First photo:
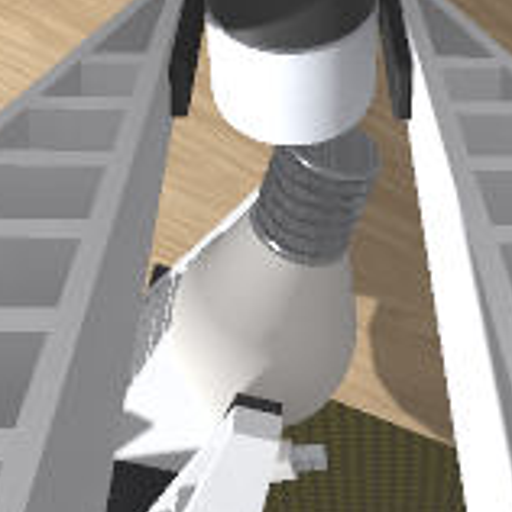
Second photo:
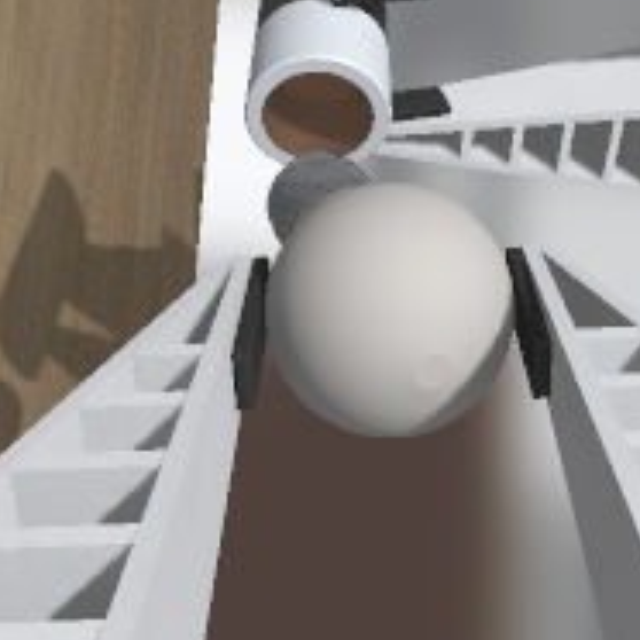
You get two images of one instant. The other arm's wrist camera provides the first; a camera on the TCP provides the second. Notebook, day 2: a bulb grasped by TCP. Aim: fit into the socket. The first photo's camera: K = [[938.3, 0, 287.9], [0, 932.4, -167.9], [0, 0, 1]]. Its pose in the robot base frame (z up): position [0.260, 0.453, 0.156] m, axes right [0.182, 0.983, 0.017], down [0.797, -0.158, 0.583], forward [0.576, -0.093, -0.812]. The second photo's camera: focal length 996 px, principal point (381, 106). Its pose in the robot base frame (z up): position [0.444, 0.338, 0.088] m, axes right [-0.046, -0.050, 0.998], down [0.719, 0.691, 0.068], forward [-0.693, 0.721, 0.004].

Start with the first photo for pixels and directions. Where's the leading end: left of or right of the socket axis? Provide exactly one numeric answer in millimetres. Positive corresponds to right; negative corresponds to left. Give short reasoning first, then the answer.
Leading end at (333, 141), socket at (293, 82)
Gap along the axis ≈ 10.9 mm
Pushed straight in, it lands at (334, 82)
Its miss has a component of 40.4 px right
Scale that way ≈ 8.08 px/mm
Offset = 40.4 / 8.08 = 5.0 mm
Final answer: 5.0

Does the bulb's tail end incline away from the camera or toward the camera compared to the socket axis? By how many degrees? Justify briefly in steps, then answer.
Leading end at (333, 141)
30 mm back along its center line: (264, 321)
If it were straight, that would be at (331, 276)
The difference has a component of 56.5 px toward the camera
At about 6.67 px/mm, that's 56.5 / 6.67 = 8.5 mm
Its tail end leans asin(8.5 / 30) = 16° that way, so its leading end points away from the camera
Final answer: Toward, 16°

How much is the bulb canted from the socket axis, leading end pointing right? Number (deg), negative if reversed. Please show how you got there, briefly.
Leading end at (333, 141)
30 mm back along its center line: (264, 321)
If it were straight, that would be at (331, 276)
The difference has a component of 66.6 px left
At about 7.02 px/mm, that's 66.6 / 7.02 = 9.5 mm
Its tail end leans asin(9.5 / 30) = 18° that way, so its leading end points right
Final answer: 18
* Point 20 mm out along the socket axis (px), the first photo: (295, 185)
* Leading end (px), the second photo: (316, 199)
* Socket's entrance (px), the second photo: (318, 118)
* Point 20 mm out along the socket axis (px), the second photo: (313, 219)
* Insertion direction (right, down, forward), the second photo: [-0.02, -0.60, 0.80]
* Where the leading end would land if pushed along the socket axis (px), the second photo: (319, 146)

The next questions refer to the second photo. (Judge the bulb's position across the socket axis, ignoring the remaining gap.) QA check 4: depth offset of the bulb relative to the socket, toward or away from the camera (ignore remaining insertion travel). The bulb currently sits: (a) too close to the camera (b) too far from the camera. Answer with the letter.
b

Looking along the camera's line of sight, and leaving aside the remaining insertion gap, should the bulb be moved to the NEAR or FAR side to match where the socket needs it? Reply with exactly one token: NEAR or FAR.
NEAR
